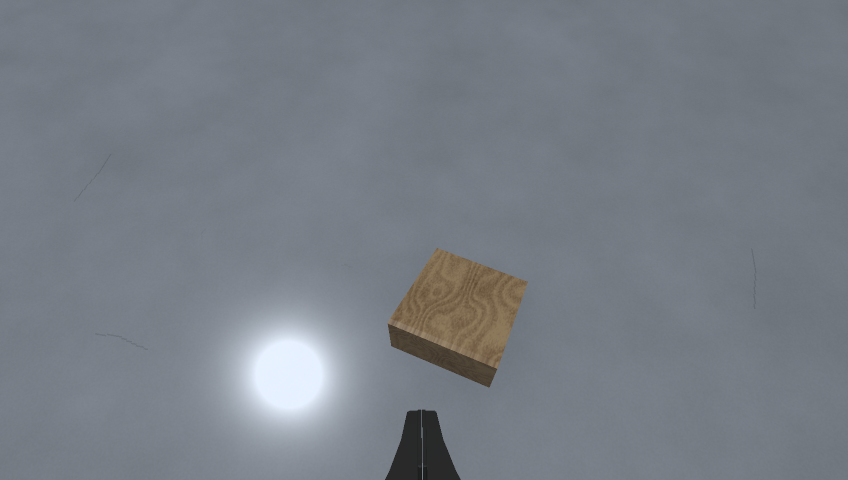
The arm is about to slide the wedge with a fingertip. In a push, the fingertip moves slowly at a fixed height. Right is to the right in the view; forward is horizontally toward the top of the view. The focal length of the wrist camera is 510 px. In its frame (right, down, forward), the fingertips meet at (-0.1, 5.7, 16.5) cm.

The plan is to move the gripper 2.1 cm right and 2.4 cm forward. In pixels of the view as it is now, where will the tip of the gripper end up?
(482, 344)

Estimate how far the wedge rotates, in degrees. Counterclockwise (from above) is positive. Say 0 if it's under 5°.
19

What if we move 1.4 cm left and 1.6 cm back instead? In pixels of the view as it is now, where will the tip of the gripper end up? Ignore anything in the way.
(376, 468)

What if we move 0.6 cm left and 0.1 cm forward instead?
(402, 413)

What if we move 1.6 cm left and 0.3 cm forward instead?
(373, 406)

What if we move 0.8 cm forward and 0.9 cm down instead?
(421, 397)
